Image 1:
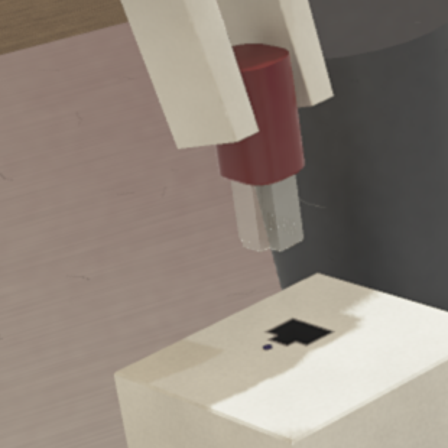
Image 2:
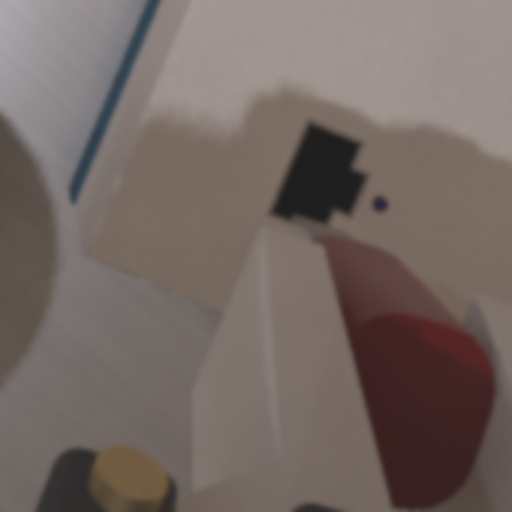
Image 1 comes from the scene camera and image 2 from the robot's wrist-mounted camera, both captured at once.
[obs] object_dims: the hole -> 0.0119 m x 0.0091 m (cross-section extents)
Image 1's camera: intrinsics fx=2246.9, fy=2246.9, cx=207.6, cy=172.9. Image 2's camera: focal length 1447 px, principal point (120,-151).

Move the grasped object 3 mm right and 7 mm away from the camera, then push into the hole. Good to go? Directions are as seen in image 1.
No. That move goes the wrong way. Turn the grasped object 4.0 degrees clockwise, as seen from its tail end. Shift the grasped object 3 mm right and 7 mm towards the camera. Then slide it straight in.
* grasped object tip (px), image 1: (271,240)
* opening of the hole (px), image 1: (299,331)
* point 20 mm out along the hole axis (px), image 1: (284,239)
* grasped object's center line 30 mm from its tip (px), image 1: (252,99)
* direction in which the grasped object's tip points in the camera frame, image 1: [0.13, 0.92, 0.36]
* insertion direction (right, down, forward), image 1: [0.16, 0.93, 0.34]
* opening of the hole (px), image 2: (316,178)
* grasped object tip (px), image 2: (304,273)
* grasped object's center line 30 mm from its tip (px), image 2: (376,373)
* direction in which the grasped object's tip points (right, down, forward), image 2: [-0.09, 0.00, 1.00]
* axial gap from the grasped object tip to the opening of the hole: 17 mm
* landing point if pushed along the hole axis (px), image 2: (275,225)
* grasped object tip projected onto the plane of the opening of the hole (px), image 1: (284,319)
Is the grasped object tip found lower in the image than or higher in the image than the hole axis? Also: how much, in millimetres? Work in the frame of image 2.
lower, 6 mm
